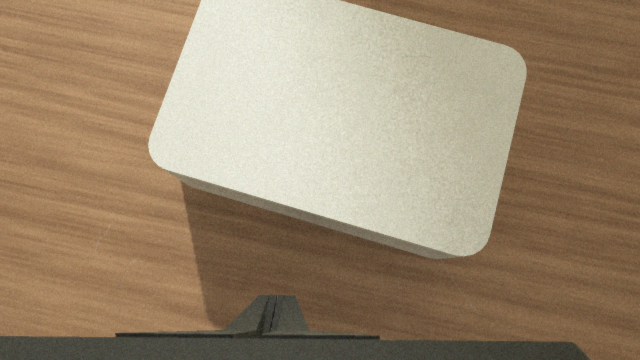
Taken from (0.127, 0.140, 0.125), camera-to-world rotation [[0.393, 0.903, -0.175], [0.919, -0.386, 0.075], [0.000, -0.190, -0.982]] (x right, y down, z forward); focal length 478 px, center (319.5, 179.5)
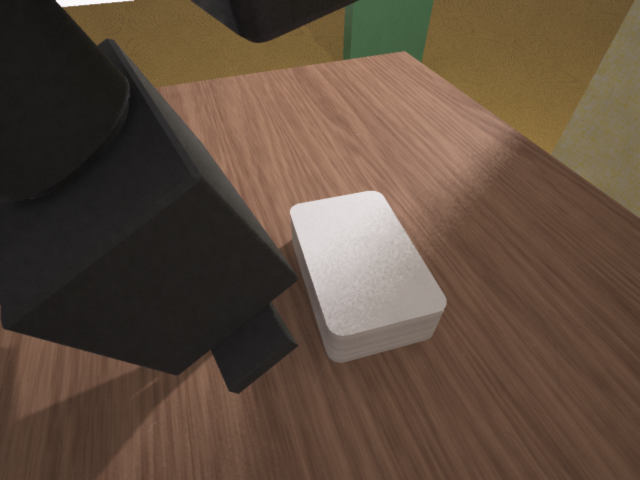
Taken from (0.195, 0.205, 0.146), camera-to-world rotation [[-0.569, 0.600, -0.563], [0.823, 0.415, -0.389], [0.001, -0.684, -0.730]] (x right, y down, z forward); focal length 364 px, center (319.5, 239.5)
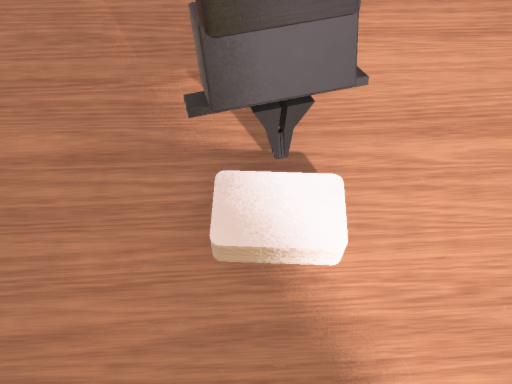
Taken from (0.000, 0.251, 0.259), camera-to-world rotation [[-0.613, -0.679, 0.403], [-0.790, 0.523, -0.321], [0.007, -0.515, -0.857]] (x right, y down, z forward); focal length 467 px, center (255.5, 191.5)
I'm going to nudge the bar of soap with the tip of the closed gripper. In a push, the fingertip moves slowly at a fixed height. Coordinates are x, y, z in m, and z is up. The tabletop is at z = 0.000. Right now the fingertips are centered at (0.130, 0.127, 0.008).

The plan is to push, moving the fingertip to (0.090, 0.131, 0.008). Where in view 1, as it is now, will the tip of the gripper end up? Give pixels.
(233, 149)

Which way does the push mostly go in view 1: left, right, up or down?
up

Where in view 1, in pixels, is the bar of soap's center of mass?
(338, 121)

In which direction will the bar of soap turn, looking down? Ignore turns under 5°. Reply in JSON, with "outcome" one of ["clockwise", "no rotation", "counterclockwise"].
{"outcome": "clockwise"}

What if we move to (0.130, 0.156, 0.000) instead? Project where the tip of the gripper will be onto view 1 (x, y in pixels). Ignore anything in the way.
(383, 258)

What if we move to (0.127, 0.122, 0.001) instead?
(257, 301)

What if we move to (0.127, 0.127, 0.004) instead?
(275, 293)
